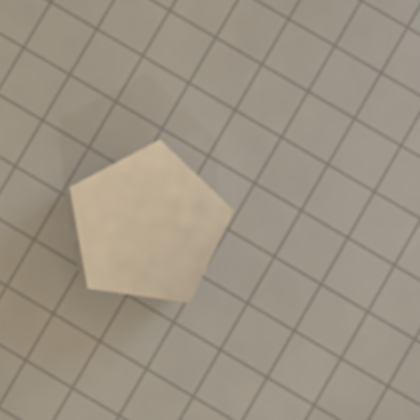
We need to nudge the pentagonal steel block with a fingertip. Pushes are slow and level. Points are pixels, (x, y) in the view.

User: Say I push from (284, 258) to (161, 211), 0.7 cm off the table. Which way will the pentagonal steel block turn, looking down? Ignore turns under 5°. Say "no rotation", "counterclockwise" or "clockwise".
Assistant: counterclockwise

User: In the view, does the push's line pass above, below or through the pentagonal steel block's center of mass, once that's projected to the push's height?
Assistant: Above it

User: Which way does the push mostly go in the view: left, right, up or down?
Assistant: left
